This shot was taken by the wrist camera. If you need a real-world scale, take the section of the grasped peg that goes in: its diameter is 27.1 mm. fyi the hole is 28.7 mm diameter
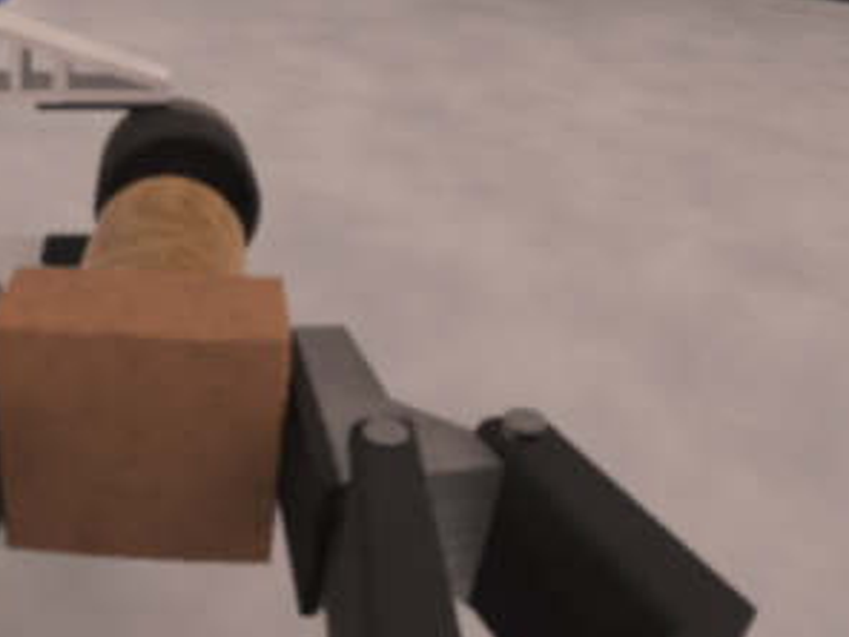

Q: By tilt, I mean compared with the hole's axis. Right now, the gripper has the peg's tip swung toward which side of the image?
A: Right
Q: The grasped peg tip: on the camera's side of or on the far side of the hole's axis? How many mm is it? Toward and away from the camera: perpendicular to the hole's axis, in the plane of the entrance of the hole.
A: far side, 3.0 mm
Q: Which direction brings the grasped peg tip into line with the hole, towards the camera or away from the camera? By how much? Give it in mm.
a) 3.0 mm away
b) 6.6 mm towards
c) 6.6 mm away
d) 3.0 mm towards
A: d
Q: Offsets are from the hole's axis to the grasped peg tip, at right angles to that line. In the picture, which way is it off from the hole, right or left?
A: left
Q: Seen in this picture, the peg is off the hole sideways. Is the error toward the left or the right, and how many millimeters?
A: Toward the left, 2.2 mm
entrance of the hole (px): (177, 209)
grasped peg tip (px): (168, 249)
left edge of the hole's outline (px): (102, 215)
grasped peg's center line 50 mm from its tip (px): (146, 394)
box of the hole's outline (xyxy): [102, 138, 252, 277]
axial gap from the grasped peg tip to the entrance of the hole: 11.1 mm
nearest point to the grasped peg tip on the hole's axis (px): (179, 232)
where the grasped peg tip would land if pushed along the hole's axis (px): (167, 225)
